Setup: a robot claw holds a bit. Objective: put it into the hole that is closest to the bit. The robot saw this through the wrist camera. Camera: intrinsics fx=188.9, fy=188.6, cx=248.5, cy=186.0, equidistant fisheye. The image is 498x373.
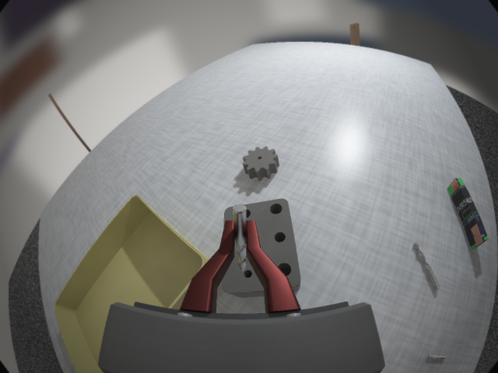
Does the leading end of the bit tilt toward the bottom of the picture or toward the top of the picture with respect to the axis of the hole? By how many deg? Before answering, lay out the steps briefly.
Leading end at (241, 267)
50 mm back along its center line: (240, 222)
If it were straight, that would be at (214, 241)
The difference has a component of 18.6 px toward the top of the picture
At about 1.85 px/mm, that's 18.6 / 1.85 = 10.1 mm
Its tail end leans asin(10.1 / 50) = 12° that way, so its leading end points toward the bottom of the picture
So: down, 12°

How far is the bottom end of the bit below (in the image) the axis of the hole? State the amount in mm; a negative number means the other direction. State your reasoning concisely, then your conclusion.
Leading end at (241, 267), hole at (247, 273)
Gap along the axis ≈ 22.4 mm
Pushed straight in, it lands at (249, 274)
Its miss has a component of 0.3 px toward the bottom of the picture
Scale that way ≈ 1.17 px/mm
Offset = 0.3 / 1.17 = 0.3 mm
So: 0.3

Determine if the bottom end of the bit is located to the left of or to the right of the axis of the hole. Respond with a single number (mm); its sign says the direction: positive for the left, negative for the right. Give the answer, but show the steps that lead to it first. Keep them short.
Leading end at (241, 267), hole at (247, 273)
Gap along the axis ≈ 22.4 mm
Pushed straight in, it lands at (249, 274)
Its miss has a component of 1.2 px to the right
Scale that way ≈ 1.21 px/mm
Offset = 1.2 / 1.21 = 1.0 mm
So: -1.0

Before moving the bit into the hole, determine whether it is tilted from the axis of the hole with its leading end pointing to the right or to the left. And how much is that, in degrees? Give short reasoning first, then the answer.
Leading end at (241, 267)
50 mm back along its center line: (240, 222)
If it were straight, that would be at (214, 241)
The difference has a component of 23.1 px to the right
At about 1.95 px/mm, that's 23.1 / 1.95 = 11.8 mm
Its tail end leans asin(11.8 / 50) = 14° that way, so its leading end points to the left
So: left, 14°
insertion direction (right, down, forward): [0.23, 0.62, 0.75]
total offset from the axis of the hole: 1.0 mm
